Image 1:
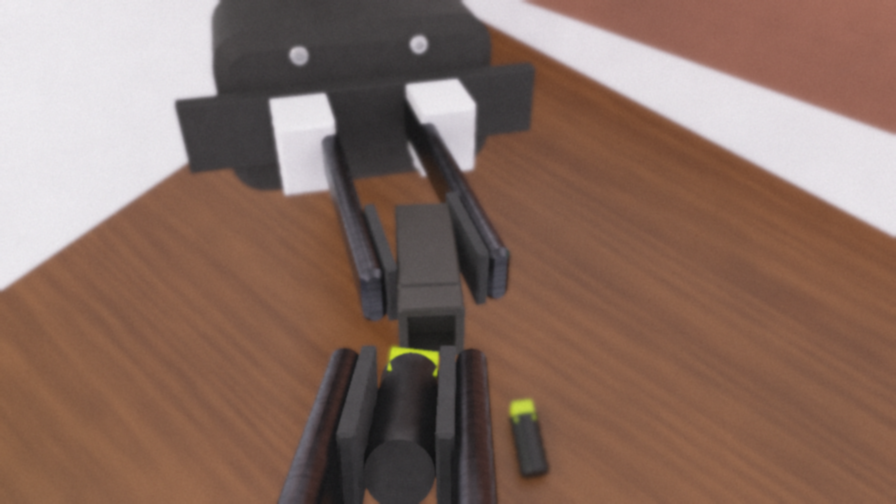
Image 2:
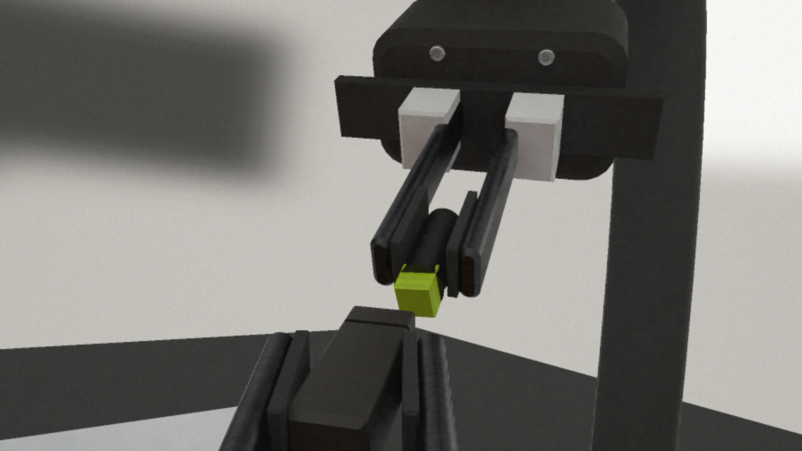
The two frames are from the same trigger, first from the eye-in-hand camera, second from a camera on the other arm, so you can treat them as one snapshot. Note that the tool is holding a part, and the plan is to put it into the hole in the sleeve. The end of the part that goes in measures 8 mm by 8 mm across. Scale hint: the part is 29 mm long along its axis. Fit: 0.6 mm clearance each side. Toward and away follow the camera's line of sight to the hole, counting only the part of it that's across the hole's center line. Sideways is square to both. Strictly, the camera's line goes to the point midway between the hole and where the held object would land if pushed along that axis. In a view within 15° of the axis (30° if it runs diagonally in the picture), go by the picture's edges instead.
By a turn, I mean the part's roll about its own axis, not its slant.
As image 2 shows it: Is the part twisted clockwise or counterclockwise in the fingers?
counterclockwise
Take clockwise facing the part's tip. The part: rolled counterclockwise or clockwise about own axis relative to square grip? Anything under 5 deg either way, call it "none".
counterclockwise
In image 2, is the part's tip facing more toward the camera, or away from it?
toward
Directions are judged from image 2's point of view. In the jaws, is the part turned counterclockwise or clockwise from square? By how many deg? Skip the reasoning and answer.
counterclockwise, 7 deg
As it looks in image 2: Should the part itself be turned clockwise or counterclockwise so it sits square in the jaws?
clockwise
